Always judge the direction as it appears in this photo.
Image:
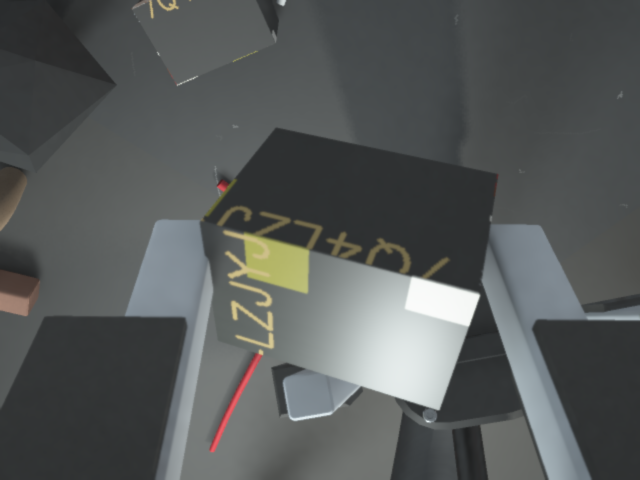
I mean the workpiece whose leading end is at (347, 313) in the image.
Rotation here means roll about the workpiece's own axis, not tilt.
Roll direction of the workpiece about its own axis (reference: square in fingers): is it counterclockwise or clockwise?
clockwise
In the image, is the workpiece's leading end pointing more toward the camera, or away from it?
away
